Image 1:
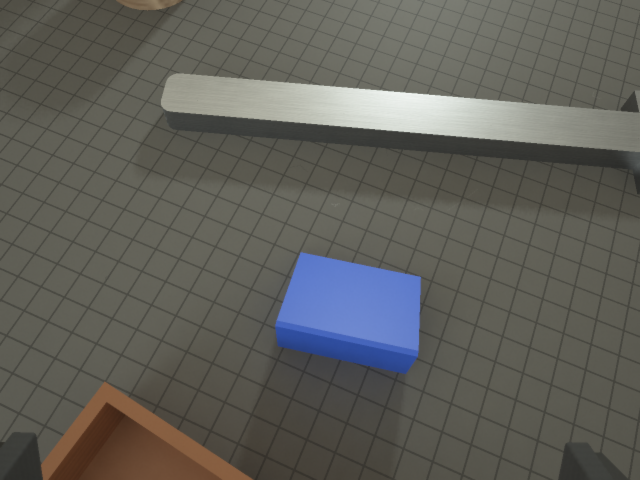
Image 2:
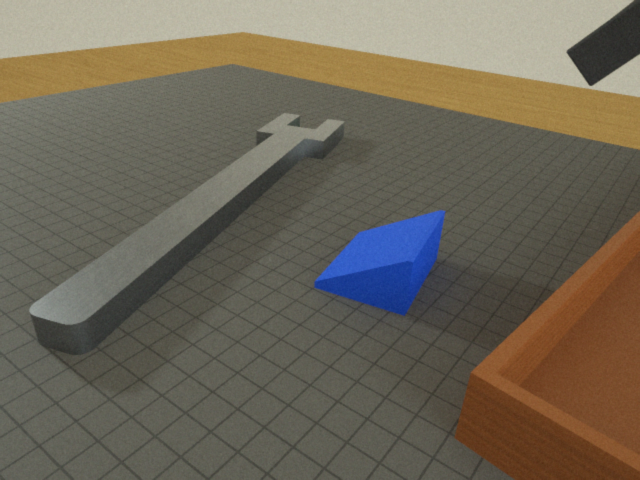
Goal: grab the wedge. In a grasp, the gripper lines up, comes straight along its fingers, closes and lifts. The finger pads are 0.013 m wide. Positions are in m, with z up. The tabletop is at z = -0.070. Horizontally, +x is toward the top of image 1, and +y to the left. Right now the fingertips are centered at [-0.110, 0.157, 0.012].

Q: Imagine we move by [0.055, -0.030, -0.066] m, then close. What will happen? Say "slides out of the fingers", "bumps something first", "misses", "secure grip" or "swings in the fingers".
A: secure grip

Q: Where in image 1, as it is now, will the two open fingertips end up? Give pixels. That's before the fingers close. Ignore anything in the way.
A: [242, 314] and [535, 321]

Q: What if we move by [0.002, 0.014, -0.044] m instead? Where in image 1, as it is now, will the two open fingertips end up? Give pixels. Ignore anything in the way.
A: [55, 472] and [437, 478]
